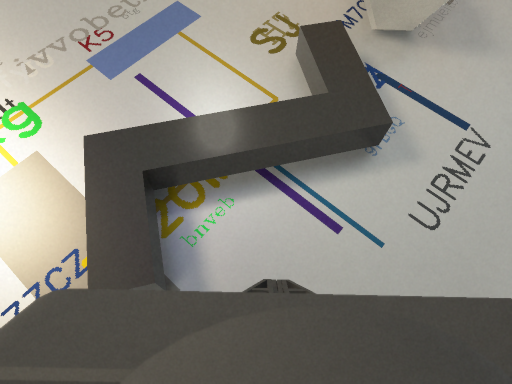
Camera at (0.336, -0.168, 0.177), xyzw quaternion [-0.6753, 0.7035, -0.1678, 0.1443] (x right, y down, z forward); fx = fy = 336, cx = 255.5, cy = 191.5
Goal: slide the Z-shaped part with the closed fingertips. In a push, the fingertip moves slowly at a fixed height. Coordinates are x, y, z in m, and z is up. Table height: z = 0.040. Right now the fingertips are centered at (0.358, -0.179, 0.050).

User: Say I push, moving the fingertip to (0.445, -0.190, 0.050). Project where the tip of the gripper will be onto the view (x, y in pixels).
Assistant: (286, 100)

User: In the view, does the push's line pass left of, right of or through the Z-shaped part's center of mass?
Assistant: Right of it

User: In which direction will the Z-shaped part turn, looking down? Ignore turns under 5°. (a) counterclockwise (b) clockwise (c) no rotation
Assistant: a
